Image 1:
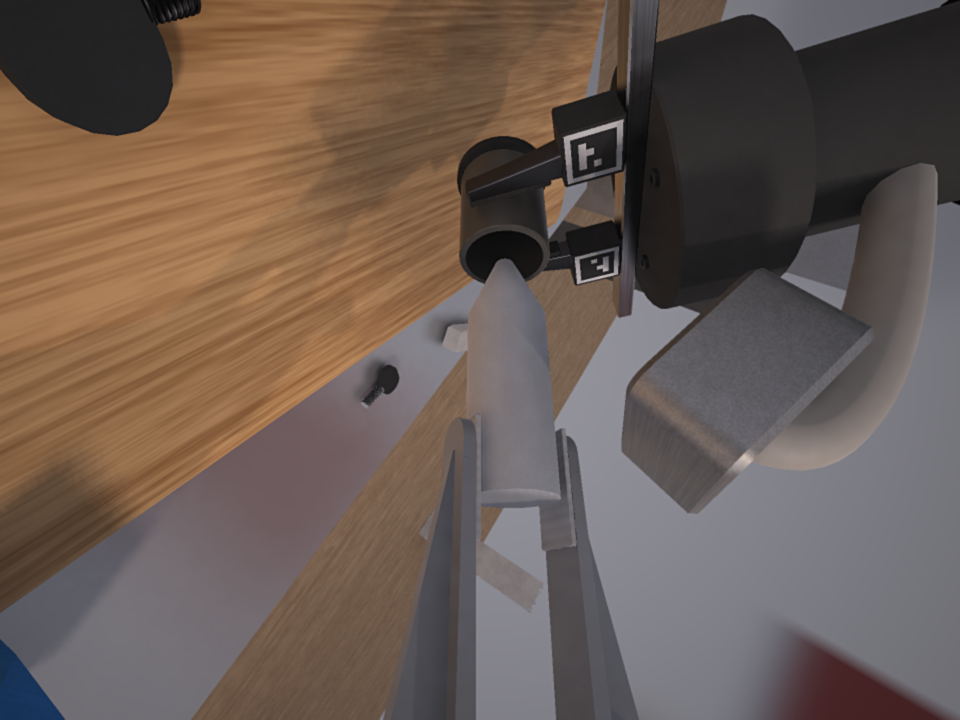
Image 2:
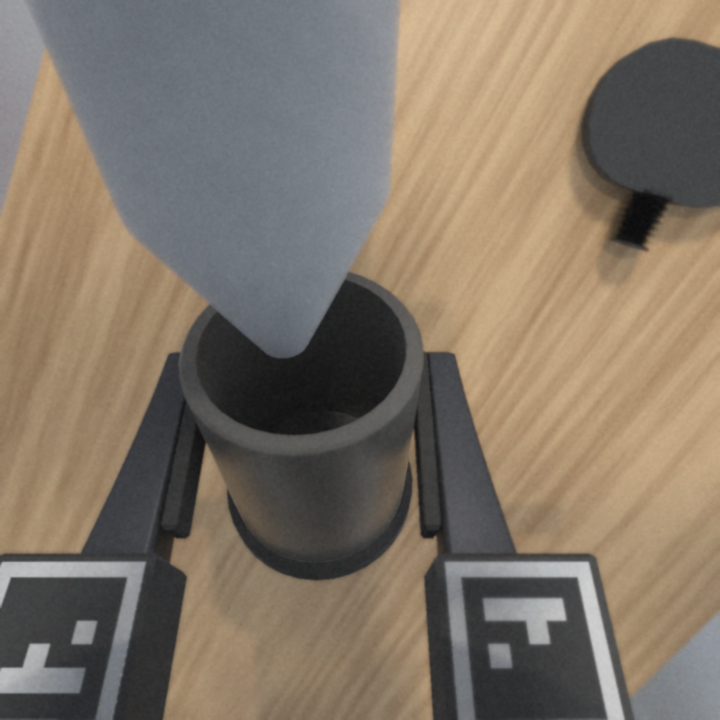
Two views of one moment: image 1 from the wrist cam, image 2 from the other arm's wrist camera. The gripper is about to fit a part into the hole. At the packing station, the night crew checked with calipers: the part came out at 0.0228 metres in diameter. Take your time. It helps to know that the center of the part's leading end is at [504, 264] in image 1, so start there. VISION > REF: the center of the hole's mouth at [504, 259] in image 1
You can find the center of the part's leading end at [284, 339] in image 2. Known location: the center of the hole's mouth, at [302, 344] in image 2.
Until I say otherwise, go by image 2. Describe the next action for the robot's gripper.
Move the part 1.9 mm right and 0.7 mm closer to the camera. Then push it straight in.

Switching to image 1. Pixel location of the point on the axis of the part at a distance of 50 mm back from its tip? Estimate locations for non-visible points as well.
[509, 411]

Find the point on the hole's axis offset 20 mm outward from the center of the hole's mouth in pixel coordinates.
[506, 311]

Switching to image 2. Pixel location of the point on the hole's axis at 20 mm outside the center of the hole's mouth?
[281, 194]

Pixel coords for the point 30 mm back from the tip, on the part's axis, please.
[235, 60]

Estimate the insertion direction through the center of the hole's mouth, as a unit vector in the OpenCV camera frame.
[0.00, 0.63, 0.78]

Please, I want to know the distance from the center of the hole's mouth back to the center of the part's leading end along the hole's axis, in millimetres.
0.6 mm

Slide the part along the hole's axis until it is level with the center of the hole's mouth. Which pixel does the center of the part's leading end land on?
[285, 342]

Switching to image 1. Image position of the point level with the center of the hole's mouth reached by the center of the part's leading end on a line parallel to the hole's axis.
[504, 263]
